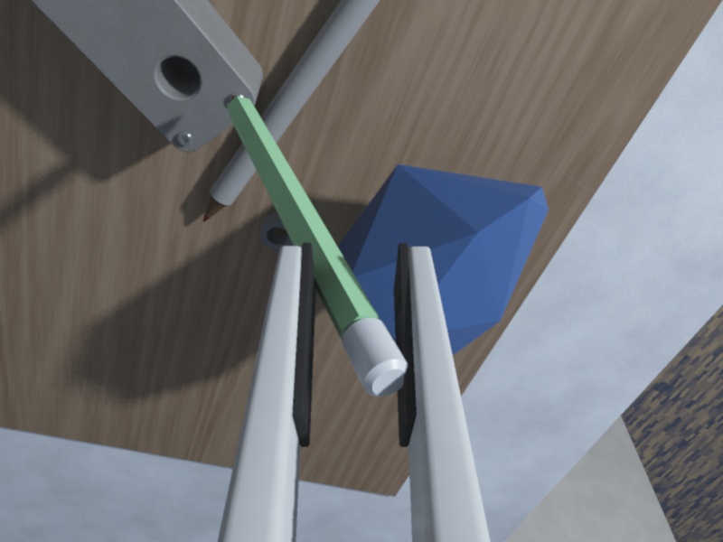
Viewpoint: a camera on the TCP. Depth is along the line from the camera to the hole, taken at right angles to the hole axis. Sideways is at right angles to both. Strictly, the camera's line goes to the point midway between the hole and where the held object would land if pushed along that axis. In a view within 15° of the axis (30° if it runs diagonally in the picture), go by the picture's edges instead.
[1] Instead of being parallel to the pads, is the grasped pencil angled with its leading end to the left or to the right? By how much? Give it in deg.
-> 20° left

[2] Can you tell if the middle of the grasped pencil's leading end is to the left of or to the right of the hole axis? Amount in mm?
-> 16.1 mm right

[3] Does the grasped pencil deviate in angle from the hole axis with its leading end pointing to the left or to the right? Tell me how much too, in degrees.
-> 17° left

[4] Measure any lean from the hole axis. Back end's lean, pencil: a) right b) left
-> a

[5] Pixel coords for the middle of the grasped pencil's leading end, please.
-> (233, 96)

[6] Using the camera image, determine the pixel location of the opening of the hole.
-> (178, 78)

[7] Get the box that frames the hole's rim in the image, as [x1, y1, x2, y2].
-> [156, 57, 199, 98]

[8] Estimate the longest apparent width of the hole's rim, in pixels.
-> 46

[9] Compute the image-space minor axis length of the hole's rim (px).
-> 38

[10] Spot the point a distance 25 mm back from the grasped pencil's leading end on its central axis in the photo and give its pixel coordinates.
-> (252, 131)

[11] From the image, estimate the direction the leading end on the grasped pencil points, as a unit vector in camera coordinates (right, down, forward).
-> [-0.35, -0.58, 0.74]

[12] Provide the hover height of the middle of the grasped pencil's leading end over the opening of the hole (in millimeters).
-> 10.2

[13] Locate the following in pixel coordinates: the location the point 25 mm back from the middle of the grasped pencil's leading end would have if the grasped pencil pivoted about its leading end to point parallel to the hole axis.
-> (219, 133)

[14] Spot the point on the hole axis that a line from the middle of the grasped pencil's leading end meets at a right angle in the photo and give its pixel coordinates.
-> (170, 91)

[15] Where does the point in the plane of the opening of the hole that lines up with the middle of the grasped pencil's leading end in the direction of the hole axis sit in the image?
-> (238, 83)
